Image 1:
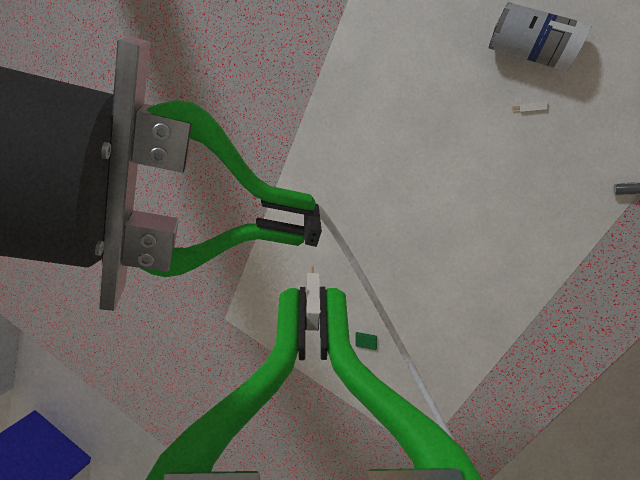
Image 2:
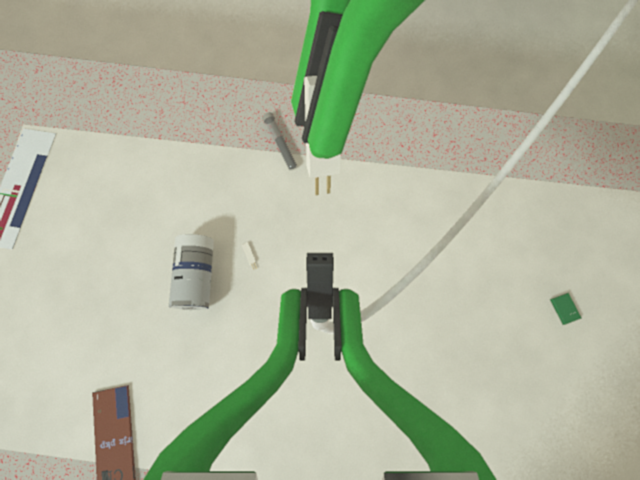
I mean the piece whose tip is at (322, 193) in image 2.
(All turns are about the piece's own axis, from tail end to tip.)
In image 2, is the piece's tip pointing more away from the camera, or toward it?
away
